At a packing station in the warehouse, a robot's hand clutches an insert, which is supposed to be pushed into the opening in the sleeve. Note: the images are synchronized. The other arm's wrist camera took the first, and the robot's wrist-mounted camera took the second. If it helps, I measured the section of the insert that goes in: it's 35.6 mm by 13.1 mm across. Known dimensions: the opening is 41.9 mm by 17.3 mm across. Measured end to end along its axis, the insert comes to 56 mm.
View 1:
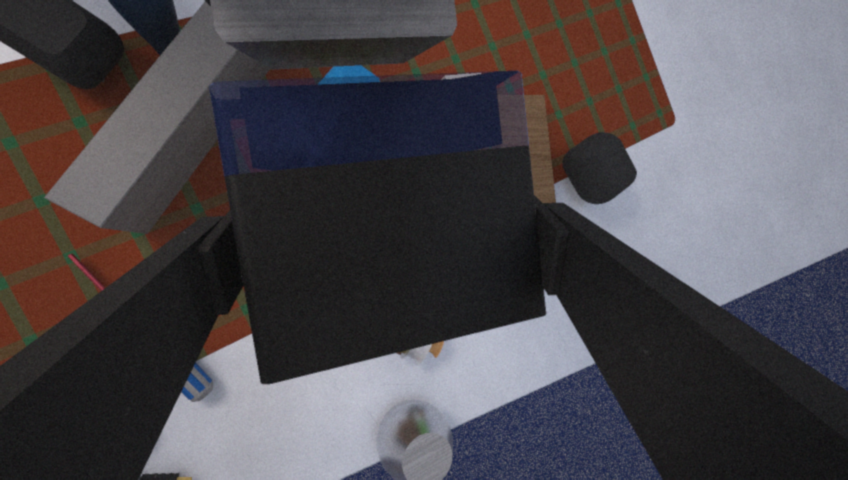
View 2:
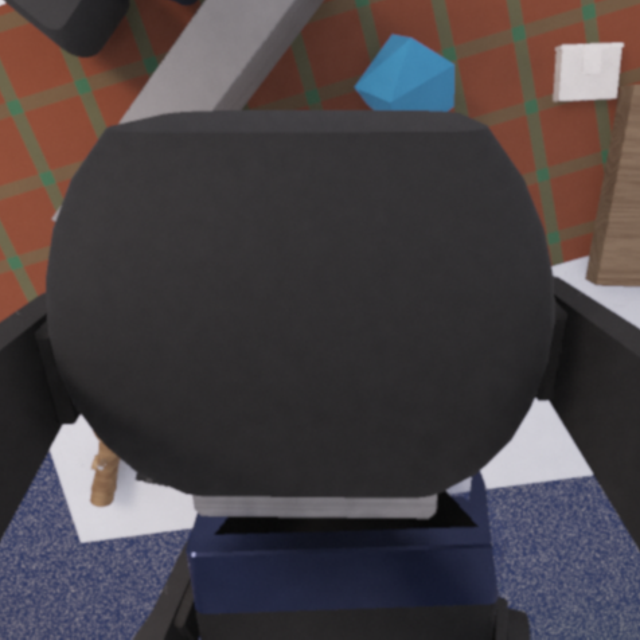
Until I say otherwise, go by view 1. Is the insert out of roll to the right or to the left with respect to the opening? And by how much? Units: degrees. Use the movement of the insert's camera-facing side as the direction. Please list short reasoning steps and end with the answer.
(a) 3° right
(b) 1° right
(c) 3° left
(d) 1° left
Across its tip, its midline runs from [236, 57] to [437, 50]
Matched to the opening, that would run from [236, 55] to [435, 51]
So it's rolled about 3° to the left
=> c
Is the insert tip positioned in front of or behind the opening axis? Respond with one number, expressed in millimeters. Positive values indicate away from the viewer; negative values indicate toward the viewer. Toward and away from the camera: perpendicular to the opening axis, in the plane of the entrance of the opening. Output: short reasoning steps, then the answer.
View 1: tip at [343, 53], opening at [369, 96]
View 2: tip at [317, 488], opening at [345, 492]
Let g be the gap along the axis, d the offset away from view 1's camera, and s the offset to the right in view 1
s ≈ -3.4 mm
In view 1 it looks 7.0 mm out along the axis: 0.97 g - 0.24 d - 0.01 s = 7.0
In view 2 it looks 0.8 mm out along the axis: 0.75 g + 0.65 d - 0.12 s = 0.8
Solving: g = 5.7 mm, d = -6.0 mm
=> -6.0
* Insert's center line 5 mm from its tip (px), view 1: [338, 22]
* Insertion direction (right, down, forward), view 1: [0.13, 0.99, 0.10]
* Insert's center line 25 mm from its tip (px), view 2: [313, 348]
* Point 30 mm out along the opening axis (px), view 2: [344, 335]
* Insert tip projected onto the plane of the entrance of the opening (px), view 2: [318, 515]
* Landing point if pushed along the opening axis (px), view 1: [348, 89]
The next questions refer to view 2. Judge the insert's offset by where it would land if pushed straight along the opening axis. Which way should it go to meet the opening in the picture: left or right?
Right
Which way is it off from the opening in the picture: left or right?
Left
